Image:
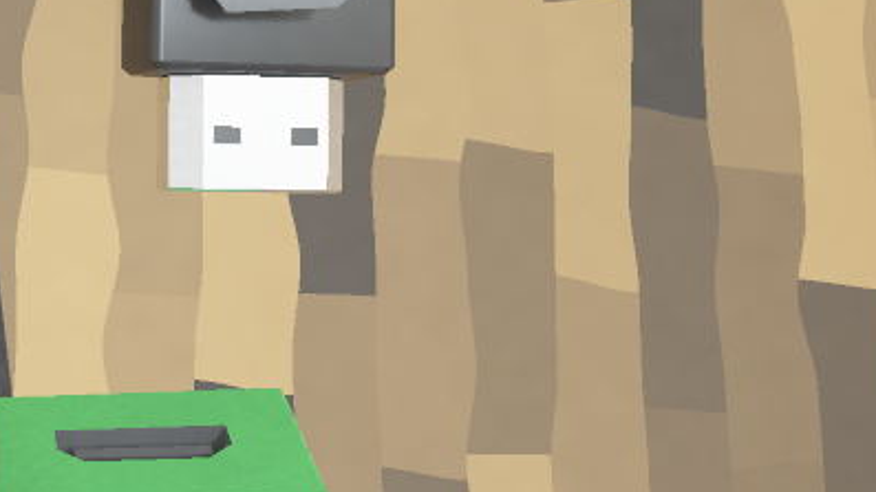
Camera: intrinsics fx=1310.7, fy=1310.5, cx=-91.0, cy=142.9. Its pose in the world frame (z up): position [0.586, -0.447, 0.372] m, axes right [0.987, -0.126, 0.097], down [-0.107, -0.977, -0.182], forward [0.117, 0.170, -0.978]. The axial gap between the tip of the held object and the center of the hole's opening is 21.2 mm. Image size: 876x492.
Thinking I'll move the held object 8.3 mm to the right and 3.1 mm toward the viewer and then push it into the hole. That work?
No. That move goes the wrong way. Tilt the held object's rear end 22° toward the viewer, pivoting on its tip. Roll it 11° clockwise, as seen from its rear end. Move the held object 8.3 mm to the left and 3.1 mm toward the viewer. Then slide it straight in.

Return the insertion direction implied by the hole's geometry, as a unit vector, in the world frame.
[0.00, -0.87, -0.50]

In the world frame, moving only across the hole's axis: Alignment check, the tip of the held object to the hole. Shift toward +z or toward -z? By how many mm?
0.0 mm

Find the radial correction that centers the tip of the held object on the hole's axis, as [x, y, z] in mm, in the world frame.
[-8.9, 0.0, 0.0]

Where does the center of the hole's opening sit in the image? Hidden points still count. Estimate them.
[143, 443]

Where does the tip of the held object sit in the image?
[253, 191]

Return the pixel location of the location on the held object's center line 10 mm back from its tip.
[254, 62]

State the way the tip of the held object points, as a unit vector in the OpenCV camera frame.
[-0.02, 1.00, -0.02]

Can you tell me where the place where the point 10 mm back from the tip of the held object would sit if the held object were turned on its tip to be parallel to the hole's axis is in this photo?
[257, 68]

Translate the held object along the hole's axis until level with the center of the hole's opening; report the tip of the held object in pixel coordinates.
[246, 428]

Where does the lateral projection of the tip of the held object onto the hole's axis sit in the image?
[143, 205]

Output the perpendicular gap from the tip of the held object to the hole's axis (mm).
8.9 mm
